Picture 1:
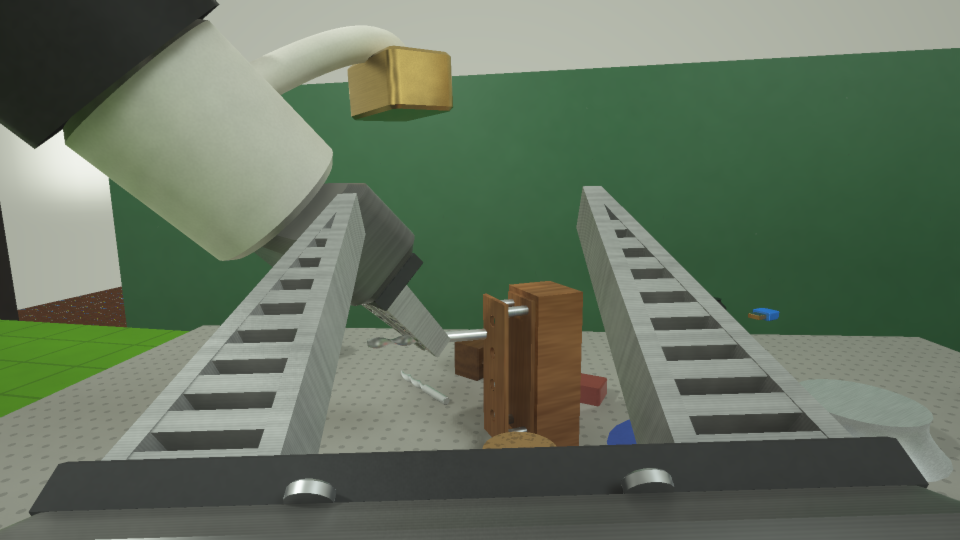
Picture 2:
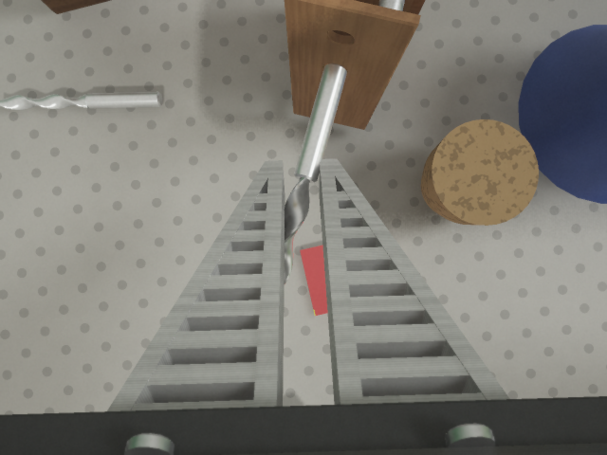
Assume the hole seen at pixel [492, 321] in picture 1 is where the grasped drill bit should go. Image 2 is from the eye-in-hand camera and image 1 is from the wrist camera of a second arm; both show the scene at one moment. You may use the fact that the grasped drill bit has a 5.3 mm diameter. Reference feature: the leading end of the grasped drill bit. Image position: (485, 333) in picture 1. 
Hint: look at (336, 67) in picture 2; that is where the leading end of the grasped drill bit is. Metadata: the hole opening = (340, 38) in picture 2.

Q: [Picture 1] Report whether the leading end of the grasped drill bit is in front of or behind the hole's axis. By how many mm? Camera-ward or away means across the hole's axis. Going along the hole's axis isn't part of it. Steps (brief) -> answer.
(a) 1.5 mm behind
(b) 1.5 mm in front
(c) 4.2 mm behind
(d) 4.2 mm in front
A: Picture 1: leading end at (485, 333), hole at (492, 321)
Picture 2: leading end at (336, 67), hole at (340, 38)
Let g be the gap along the axis, d the offset away from picture 1's camera, and s the offset downward in picture 1
s ≈ 5.9 mm
In picture 1 it looks 4.2 mm out along the axis: 0.91 g + 0.4 d - 0.01 s = 4.2
In picture 2 it looks 0.6 mm across the axis (right is positive): -0.94 d + 0.34 s = 0.6
Solving: g = 4.0 mm, d = 1.5 mm
Answer: a

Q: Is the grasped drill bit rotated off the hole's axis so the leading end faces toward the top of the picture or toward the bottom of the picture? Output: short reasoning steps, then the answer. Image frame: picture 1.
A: Leading end at (485, 333)
50 mm back along its center line: (387, 342)
If it were straight, that would be at (388, 347)
The difference has a component of 5.0 px toward the top of the picture
At about 2.15 px/mm, that's 5.0 / 2.15 = 2.3 mm
Its tail end leans asin(2.3 / 50) = 3° that way, so its leading end points toward the bottom of the picture
Answer: Down

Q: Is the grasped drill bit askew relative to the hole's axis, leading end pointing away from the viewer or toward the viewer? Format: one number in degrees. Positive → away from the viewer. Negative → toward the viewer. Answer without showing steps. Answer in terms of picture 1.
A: -2

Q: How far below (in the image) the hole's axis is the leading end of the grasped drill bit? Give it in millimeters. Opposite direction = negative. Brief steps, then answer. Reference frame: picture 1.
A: Leading end at (485, 333), hole at (492, 321)
Gap along the axis ≈ 4.0 mm
Pushed straight in, it lands at (492, 332)
Its miss has a component of 11.6 px toward the bottom of the picture
Scale that way ≈ 1.98 px/mm
Offset = 11.6 / 1.98 = 5.9 mm
Answer: 5.9
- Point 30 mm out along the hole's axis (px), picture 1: (436, 328)
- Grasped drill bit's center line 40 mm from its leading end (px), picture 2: (288, 238)
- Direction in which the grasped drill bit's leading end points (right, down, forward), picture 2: [0.27, -0.96, 0.08]
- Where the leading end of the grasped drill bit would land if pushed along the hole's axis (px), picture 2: (340, 50)

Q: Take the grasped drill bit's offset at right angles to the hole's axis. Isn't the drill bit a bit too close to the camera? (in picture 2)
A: No

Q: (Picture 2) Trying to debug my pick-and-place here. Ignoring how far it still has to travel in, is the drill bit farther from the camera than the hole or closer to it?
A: Farther
